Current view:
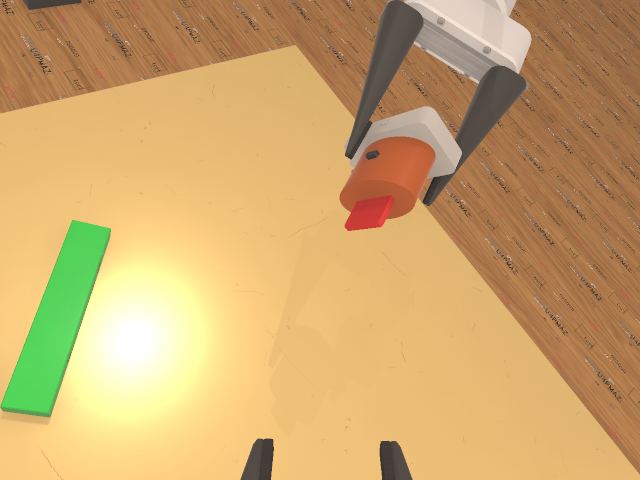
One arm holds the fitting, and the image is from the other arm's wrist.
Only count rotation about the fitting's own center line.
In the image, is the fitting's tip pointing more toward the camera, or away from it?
Toward
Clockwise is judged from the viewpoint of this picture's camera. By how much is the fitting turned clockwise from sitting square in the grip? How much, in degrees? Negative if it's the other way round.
30
